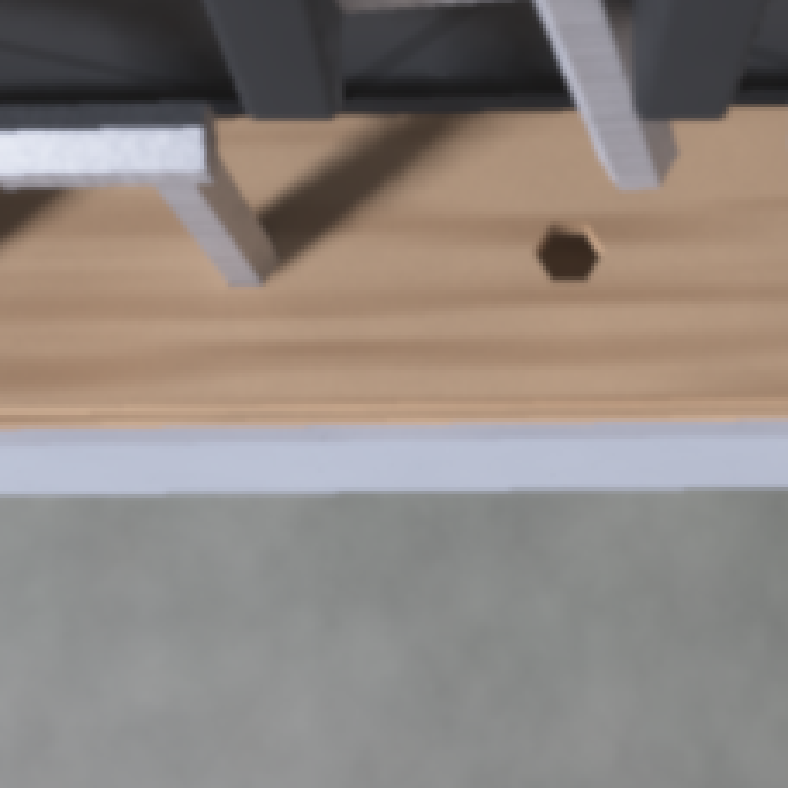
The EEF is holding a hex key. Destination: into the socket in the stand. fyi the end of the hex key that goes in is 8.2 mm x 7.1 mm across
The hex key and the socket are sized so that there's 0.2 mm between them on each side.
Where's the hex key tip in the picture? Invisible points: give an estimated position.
(639, 157)
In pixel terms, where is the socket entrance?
(568, 252)
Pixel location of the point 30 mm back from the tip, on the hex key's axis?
(601, 42)
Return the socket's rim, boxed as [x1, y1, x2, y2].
[535, 222, 601, 281]
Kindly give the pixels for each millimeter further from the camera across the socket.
7.8
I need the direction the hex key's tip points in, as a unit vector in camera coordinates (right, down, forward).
[0.20, 0.15, 0.97]
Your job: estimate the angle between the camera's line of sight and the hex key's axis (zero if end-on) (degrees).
20.1 deg
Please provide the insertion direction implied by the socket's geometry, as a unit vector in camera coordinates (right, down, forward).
[0.05, 0.16, 0.99]
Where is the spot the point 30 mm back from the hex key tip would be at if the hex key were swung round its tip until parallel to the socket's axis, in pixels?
(653, 37)
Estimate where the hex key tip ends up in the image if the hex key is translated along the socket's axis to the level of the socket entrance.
(628, 252)
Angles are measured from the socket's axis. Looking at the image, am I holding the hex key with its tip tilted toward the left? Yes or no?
No
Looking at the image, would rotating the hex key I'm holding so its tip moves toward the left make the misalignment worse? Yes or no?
No
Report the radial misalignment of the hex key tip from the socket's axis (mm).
7.4 mm
